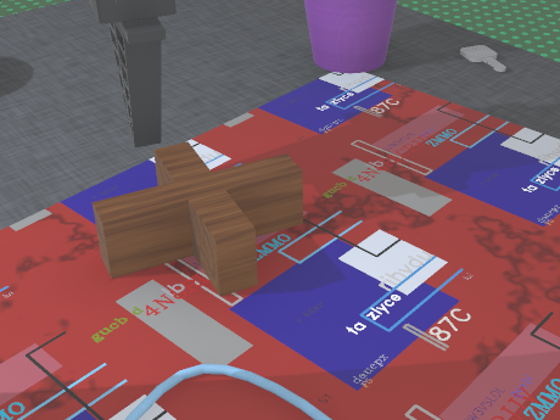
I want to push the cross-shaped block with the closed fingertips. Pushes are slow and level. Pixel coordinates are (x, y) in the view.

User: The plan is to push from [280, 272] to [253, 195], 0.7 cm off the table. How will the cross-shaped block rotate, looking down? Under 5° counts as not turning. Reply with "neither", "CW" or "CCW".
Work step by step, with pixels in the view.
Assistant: In the view, it goes mostly up.
The center of mass is at [202, 213]. Projected to the push's height, it's at [204, 229].
The push's line passes right of the center of mass.
Pushing up, right of the center of mass, turns it counterclockwise.
Answer: CCW
